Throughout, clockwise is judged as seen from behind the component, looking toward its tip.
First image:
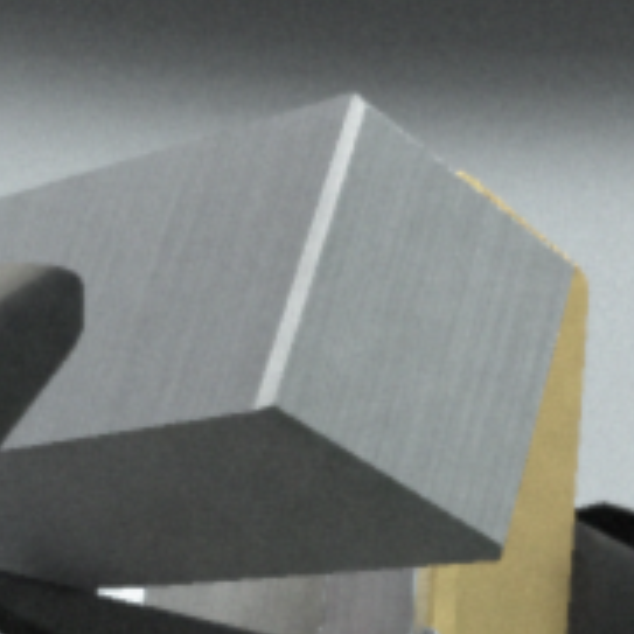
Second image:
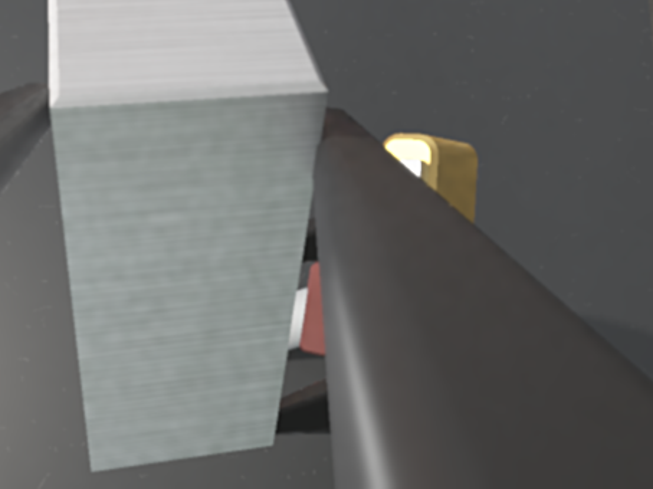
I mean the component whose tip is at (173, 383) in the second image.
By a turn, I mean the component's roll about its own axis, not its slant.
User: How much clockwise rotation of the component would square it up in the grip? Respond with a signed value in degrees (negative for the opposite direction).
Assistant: 14
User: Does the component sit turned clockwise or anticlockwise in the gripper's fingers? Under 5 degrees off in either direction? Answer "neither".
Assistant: anticlockwise
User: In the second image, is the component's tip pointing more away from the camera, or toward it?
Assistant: away
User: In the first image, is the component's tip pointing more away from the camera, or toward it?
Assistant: toward
